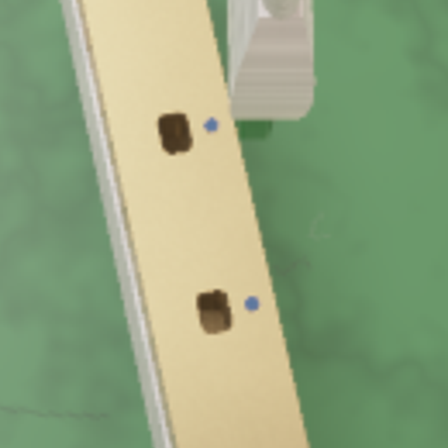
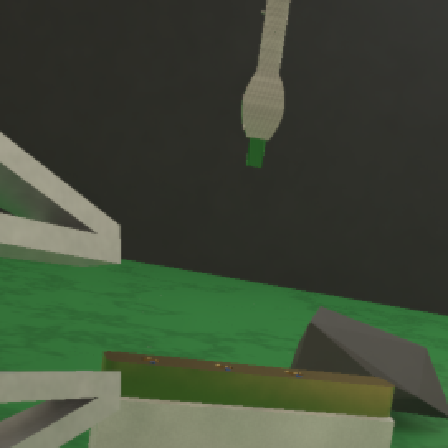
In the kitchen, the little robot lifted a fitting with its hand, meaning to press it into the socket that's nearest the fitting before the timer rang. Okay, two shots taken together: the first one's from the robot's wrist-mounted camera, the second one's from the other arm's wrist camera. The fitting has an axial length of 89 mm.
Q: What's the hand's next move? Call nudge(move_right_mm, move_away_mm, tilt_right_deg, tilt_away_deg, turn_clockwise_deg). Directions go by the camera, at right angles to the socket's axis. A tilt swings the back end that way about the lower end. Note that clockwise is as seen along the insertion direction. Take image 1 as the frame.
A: nudge(0.0, 0.2, 0, 0, -11)
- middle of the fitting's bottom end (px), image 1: (253, 116)
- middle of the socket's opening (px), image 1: (214, 311)
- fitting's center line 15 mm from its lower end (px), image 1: (266, 52)
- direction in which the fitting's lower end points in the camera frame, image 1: [0.01, 0.25, 0.97]
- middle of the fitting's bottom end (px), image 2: (253, 166)
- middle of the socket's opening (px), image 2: (224, 366)
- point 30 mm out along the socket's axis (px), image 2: (237, 278)
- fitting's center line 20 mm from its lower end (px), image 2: (263, 102)
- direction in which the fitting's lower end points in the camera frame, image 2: [-0.16, 0.97, 0.18]
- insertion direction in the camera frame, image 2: [-0.16, 0.97, 0.17]
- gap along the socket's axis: 66.3 mm
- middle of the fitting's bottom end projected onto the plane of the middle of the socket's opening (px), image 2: (223, 366)
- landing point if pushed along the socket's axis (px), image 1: (214, 313)
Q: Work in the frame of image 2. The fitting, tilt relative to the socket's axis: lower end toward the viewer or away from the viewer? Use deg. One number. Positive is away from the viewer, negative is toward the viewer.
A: 0.0
